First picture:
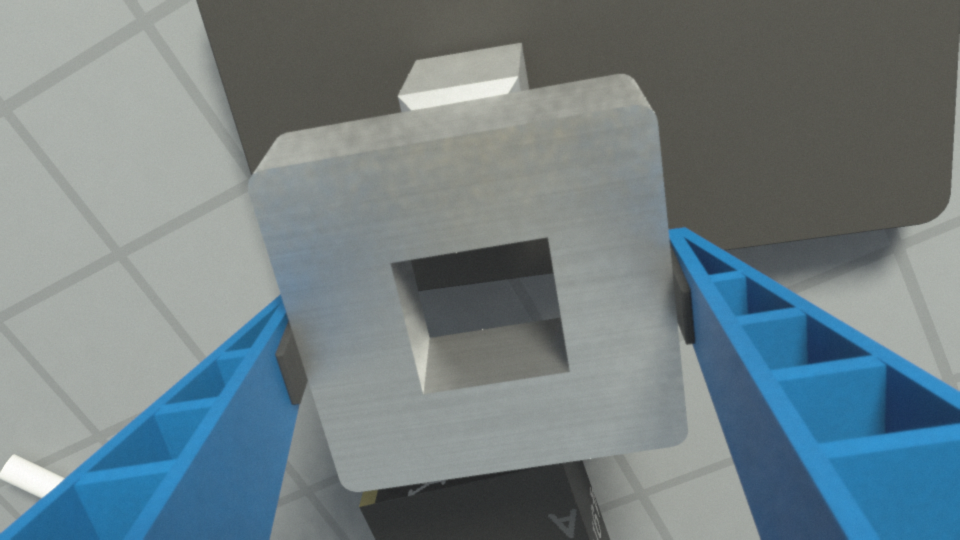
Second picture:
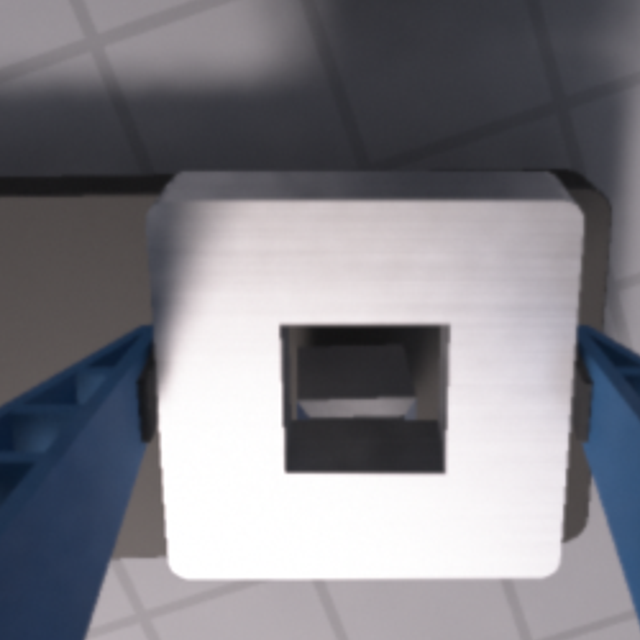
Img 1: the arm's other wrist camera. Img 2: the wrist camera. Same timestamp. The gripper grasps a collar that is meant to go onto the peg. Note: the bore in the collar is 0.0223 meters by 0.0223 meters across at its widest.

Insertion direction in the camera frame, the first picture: [0.06, -0.45, 0.89]
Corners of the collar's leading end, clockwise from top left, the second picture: [167, 170], [562, 170], [540, 514], [189, 514]
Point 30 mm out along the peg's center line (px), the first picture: [449, 228]
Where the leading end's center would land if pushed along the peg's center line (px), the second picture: [363, 344]

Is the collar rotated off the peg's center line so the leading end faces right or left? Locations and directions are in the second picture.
Right
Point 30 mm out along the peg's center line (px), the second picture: [370, 569]
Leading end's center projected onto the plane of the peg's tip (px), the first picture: [484, 259]
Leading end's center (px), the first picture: [483, 268]

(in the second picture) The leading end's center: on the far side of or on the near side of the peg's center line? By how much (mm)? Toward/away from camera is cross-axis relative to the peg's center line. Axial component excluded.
Near side, 19 mm
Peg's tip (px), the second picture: [357, 458]
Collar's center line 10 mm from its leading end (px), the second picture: [364, 380]
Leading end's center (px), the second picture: [364, 352]
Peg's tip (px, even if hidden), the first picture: [467, 148]
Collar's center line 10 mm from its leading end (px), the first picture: [482, 297]
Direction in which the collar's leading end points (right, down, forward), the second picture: [0.00, -0.33, 0.94]

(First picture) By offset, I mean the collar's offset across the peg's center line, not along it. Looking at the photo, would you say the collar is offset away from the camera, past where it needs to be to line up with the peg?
Yes

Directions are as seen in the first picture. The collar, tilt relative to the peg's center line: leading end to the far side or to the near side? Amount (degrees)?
Far side, 1.5°

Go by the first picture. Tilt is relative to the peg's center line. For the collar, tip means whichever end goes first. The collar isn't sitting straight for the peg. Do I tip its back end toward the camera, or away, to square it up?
Away
